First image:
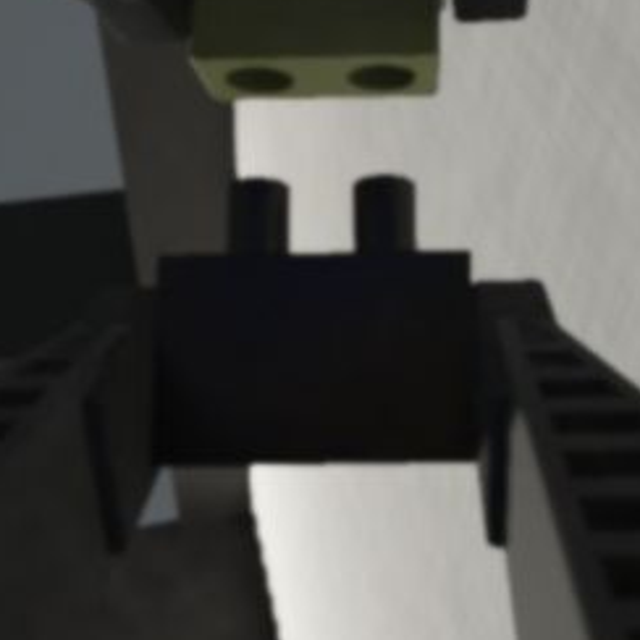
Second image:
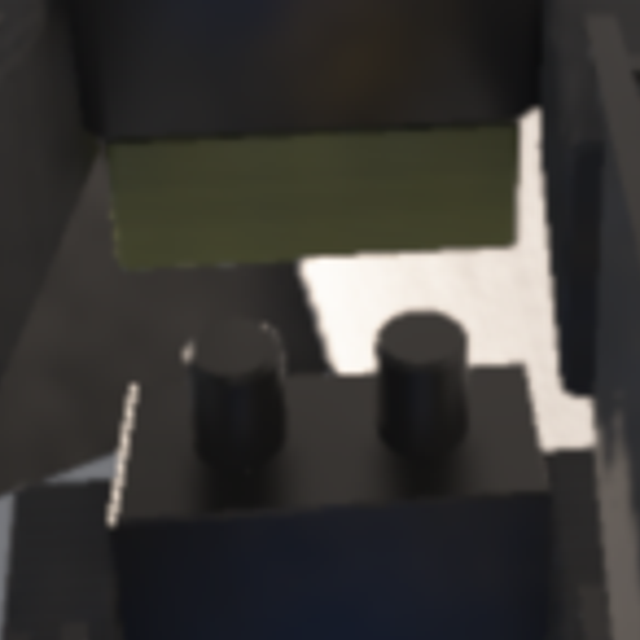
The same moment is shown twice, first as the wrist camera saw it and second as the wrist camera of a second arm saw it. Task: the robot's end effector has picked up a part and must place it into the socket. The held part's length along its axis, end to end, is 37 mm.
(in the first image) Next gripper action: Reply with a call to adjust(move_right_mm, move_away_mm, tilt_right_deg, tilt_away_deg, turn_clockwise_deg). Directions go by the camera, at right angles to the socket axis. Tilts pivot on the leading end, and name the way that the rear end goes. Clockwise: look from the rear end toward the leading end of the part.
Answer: adjust(-0.1, 0.0, 0, 0, 0)

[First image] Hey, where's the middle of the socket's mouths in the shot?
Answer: (321, 79)

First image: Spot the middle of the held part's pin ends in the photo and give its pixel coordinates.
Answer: (321, 182)

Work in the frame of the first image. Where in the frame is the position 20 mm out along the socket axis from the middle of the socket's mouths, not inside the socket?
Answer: (320, 222)

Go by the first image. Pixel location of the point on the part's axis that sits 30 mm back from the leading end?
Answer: (321, 409)

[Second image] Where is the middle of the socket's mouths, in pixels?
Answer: (320, 205)

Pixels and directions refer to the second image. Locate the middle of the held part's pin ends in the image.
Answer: (327, 340)

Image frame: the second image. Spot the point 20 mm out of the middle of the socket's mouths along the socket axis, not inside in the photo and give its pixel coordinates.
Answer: (328, 388)

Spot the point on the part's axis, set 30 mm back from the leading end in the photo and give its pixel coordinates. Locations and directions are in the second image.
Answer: (338, 585)

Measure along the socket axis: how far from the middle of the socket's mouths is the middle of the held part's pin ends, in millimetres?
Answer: 14.5 mm

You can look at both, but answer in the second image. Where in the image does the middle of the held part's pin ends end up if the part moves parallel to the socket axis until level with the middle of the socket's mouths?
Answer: (322, 205)

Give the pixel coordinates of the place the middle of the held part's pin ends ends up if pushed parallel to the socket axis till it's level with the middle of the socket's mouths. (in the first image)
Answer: (321, 79)
